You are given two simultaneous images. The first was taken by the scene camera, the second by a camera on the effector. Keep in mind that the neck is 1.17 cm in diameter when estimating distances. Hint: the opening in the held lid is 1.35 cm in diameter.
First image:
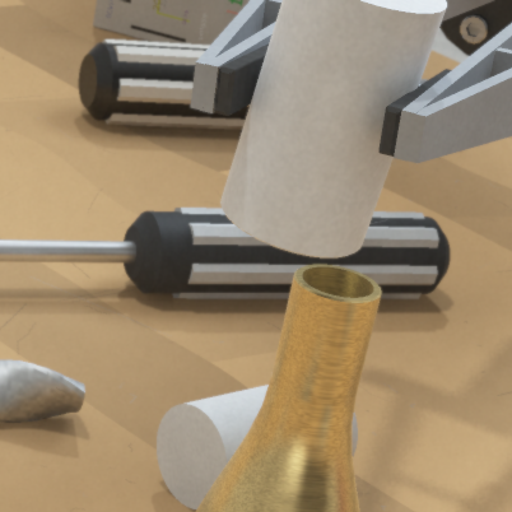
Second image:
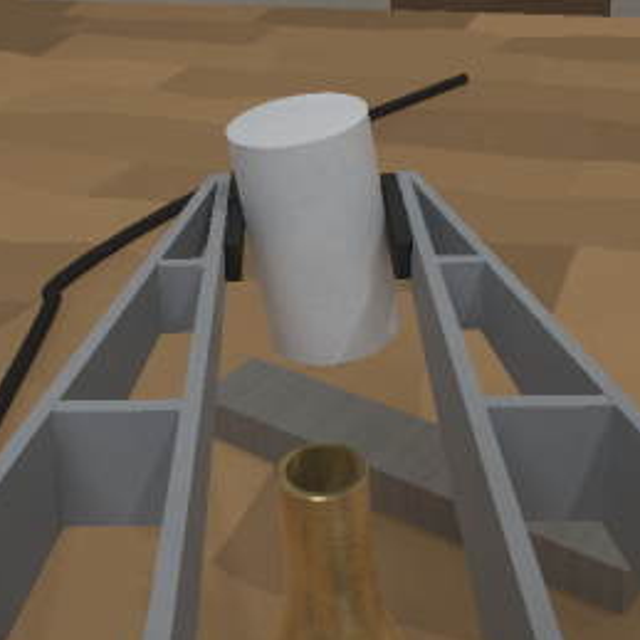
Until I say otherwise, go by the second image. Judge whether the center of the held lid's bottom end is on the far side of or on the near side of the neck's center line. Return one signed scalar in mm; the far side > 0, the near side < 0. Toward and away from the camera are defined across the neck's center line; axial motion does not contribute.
15

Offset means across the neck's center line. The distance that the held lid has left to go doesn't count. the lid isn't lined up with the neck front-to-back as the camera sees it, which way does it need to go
forward, toward the camera

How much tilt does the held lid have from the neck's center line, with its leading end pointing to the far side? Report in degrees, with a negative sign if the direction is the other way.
0

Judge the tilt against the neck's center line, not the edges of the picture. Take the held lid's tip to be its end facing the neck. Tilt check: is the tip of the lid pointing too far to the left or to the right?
right

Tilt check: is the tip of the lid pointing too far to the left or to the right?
right

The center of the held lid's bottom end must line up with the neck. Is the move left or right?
left

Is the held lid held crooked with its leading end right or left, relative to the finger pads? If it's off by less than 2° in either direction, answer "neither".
right
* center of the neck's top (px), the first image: [338, 282]
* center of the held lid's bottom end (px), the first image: [291, 223]
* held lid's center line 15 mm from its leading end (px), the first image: [328, 110]
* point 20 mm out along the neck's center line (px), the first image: [372, 136]
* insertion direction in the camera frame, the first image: [-0.17, 0.86, 0.48]
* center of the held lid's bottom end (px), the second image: [336, 329]
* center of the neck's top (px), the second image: [322, 468]
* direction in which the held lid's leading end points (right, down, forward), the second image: [0.18, 0.92, 0.35]
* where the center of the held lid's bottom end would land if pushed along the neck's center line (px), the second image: [341, 401]
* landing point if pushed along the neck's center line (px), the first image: [272, 307]

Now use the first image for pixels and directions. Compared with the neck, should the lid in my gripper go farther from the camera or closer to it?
It should go farther from the camera.

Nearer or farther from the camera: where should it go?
farther
